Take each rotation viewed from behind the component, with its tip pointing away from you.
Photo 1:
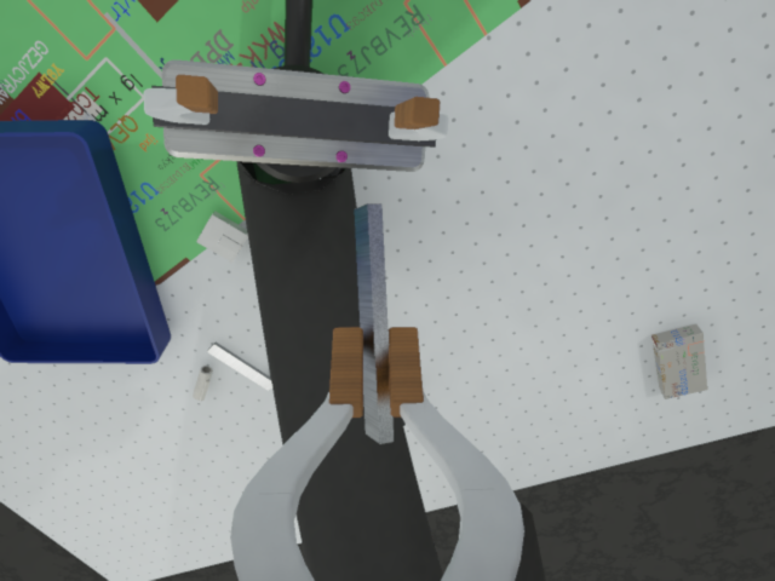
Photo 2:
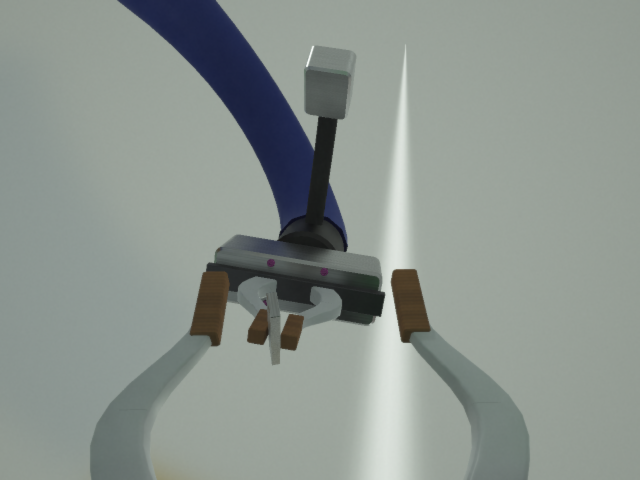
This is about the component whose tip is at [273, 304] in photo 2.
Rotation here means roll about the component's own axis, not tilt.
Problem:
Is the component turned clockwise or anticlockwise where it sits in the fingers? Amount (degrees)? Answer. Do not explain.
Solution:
clockwise, 21 degrees
